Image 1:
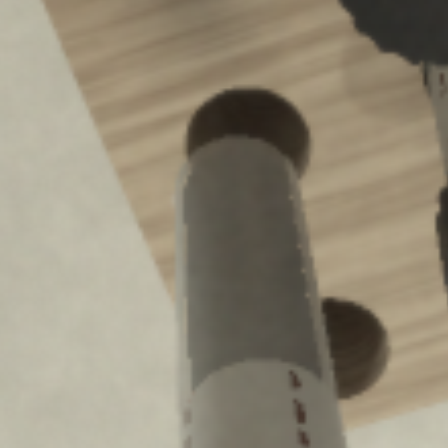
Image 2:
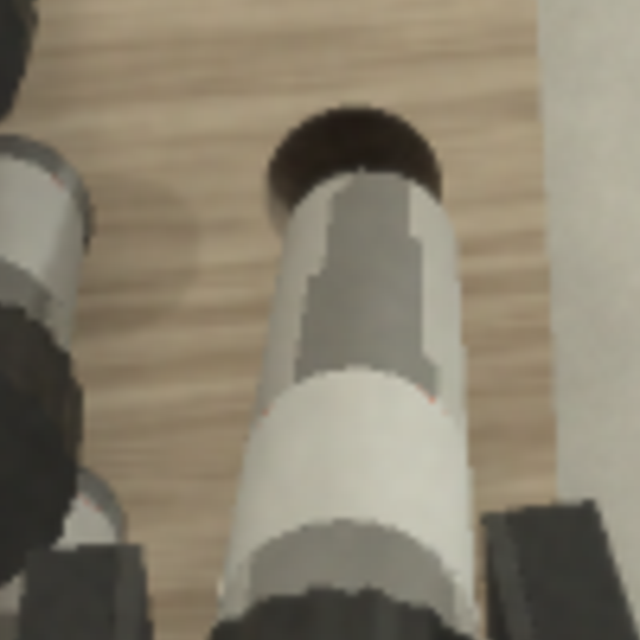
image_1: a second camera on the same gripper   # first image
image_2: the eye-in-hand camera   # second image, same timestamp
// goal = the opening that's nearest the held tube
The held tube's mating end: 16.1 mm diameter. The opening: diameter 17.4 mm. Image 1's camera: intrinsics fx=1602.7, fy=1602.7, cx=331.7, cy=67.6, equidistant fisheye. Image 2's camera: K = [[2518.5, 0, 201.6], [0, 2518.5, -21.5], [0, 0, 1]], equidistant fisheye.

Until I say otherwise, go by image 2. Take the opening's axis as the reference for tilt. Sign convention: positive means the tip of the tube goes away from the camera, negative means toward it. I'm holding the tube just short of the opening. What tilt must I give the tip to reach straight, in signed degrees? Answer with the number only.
-4

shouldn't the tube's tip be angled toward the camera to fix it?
yes

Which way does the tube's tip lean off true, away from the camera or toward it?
Away

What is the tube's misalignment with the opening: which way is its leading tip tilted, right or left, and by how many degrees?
Right, 4 degrees
